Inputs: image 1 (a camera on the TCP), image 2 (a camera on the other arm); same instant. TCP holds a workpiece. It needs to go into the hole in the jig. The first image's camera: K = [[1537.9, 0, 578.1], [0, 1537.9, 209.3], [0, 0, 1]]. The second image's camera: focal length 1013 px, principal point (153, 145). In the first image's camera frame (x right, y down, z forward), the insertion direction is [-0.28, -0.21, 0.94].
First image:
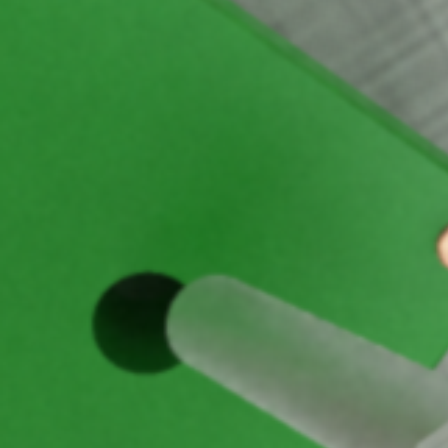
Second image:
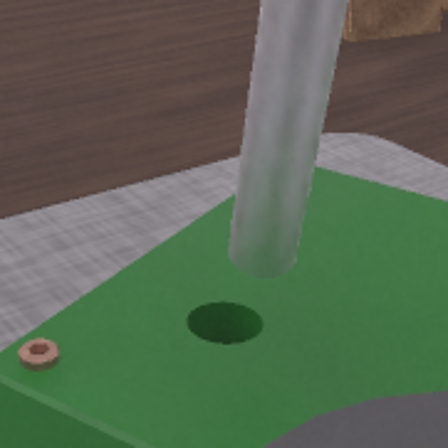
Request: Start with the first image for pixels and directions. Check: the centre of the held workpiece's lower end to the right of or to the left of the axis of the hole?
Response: Right
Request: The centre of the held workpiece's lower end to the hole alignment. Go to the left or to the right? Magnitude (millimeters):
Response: 5.1 mm left
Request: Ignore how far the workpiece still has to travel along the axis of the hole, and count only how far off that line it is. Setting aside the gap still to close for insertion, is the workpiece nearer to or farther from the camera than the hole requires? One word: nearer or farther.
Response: nearer
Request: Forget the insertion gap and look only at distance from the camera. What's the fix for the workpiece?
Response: Move it away from the camera.
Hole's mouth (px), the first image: (147, 323)
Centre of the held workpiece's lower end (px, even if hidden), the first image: (208, 319)
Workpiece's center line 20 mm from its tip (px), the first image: (315, 376)
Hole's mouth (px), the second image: (224, 322)
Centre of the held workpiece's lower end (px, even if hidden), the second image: (261, 257)
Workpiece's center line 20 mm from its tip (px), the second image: (282, 130)
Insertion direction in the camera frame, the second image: [0.00, 0.92, 0.39]
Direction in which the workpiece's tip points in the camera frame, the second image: [-0.04, 0.74, 0.67]
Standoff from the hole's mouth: 12.1 mm
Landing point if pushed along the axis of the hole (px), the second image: (256, 343)
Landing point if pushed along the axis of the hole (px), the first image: (201, 283)
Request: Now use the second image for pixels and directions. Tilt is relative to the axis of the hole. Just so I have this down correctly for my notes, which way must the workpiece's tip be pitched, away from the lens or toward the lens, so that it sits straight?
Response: Toward
